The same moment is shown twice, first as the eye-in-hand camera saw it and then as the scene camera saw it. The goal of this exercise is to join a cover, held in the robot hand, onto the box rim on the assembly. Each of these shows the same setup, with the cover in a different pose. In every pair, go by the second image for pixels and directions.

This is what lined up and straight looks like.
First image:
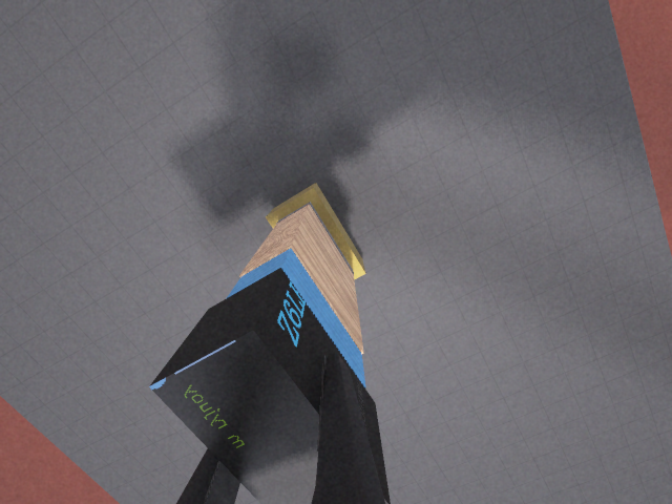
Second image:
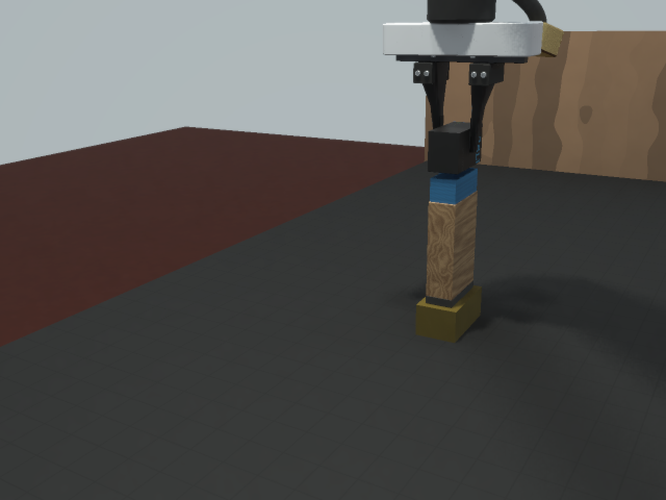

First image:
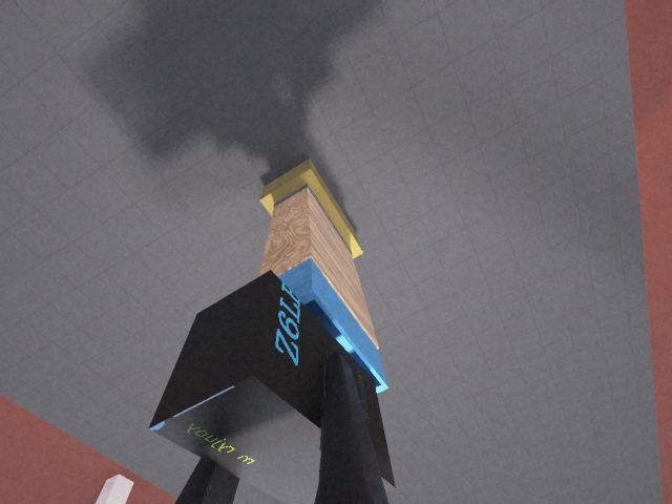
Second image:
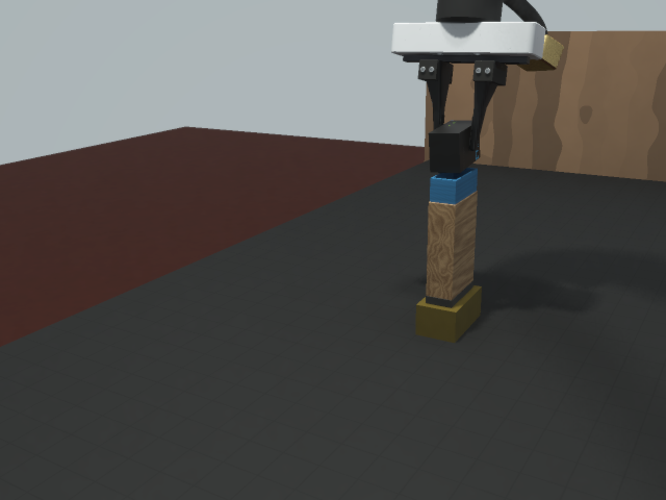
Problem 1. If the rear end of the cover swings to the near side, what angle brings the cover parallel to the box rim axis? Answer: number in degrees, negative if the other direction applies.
-2

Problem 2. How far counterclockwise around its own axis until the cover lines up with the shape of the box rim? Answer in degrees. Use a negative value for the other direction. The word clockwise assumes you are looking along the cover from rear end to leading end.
-2

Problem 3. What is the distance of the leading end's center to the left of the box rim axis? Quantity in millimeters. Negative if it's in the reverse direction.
-0.8

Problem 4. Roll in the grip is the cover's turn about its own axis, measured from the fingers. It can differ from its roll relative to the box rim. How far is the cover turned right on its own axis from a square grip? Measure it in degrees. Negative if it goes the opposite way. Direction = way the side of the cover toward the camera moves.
3
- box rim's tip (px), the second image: (454, 173)
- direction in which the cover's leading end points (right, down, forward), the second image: [0.09, 0.94, 0.33]

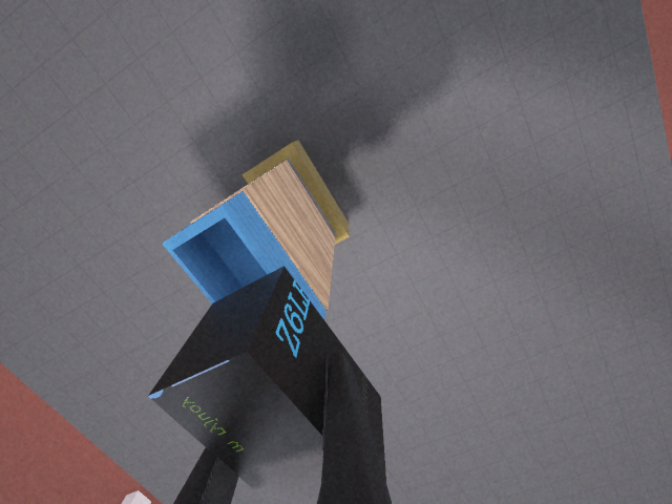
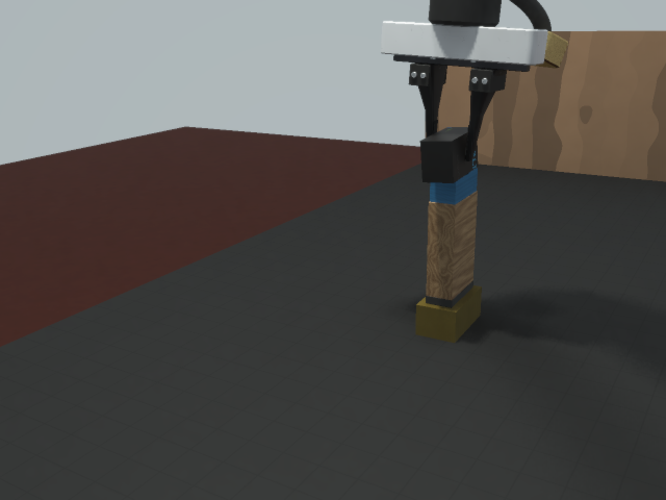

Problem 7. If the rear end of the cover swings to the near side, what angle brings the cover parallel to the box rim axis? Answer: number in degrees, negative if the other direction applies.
-1

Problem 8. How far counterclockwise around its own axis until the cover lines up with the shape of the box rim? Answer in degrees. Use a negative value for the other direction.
0

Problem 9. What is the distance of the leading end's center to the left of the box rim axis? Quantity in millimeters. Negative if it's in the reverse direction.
3.0

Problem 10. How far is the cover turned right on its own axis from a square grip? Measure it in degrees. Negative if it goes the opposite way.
0
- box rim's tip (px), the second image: (454, 173)
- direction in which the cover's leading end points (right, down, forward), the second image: [0.10, 0.94, 0.32]

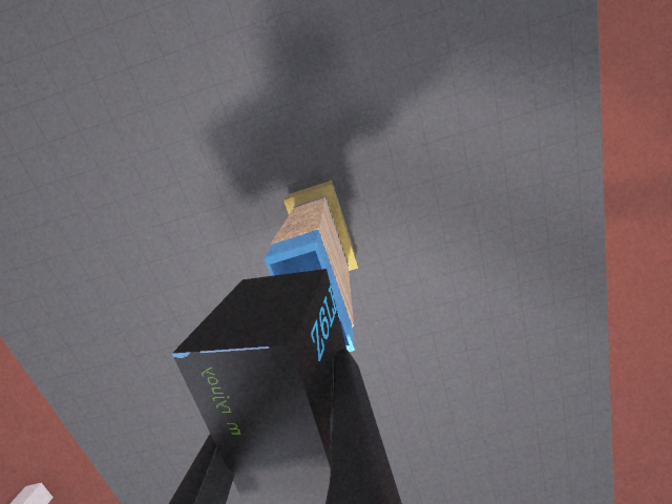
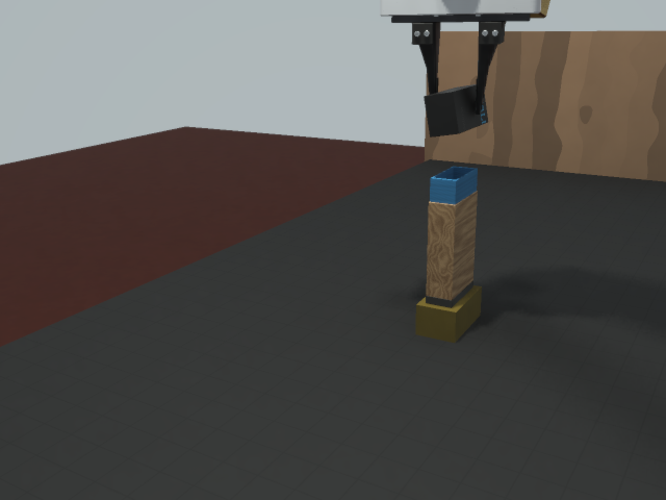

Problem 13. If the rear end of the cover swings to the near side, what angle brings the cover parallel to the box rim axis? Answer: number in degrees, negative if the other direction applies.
3

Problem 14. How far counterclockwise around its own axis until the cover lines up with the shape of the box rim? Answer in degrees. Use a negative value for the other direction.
5

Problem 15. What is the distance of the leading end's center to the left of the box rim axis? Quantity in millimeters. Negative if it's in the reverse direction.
-3.1

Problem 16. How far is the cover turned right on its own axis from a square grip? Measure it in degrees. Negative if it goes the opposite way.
-19
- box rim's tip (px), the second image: (454, 173)
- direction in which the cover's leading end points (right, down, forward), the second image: [0.19, 0.95, 0.23]

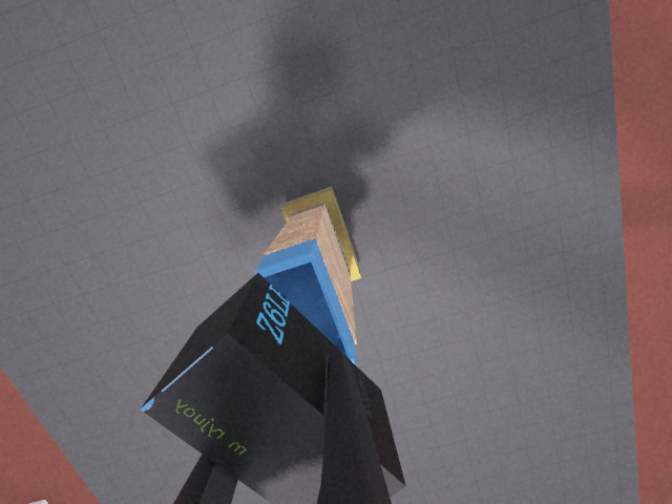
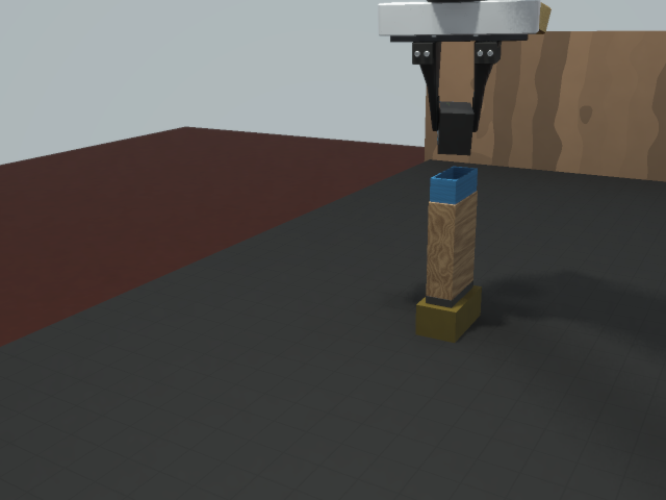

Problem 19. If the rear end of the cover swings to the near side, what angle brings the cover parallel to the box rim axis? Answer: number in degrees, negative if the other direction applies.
-2

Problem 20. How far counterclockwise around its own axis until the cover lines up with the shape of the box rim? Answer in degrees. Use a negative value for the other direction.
-23

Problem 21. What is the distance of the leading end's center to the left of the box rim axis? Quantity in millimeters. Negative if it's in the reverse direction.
2.3

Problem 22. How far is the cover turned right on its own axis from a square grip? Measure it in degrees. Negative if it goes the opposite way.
11
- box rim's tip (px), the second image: (454, 173)
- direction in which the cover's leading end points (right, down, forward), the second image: [-0.02, 0.93, 0.36]

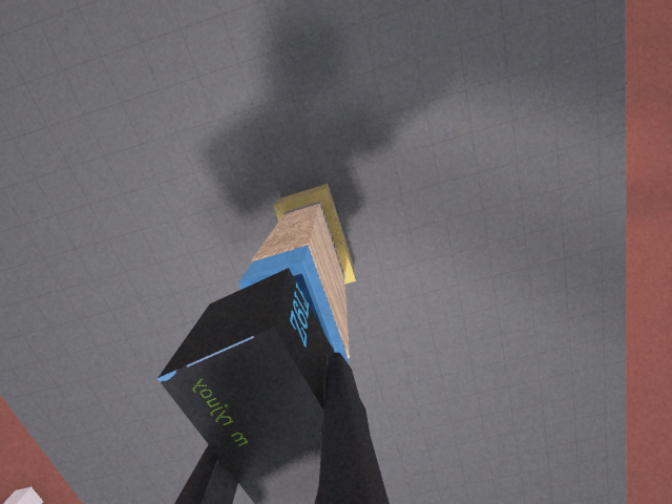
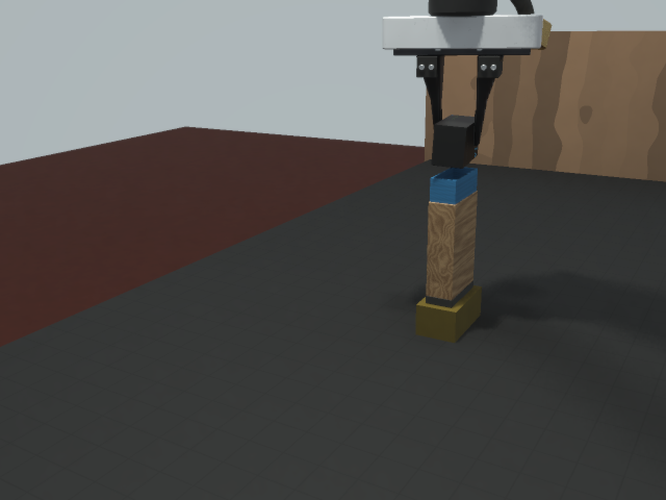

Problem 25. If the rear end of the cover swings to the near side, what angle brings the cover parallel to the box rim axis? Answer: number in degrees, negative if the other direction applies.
-1

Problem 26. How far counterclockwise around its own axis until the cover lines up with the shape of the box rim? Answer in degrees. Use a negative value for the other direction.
-7

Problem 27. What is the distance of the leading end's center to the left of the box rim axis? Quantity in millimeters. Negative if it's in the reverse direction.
0.1

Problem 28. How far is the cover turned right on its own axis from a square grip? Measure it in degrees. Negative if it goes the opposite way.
-6
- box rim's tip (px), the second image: (454, 173)
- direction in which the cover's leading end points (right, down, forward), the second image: [-0.03, 0.94, 0.34]
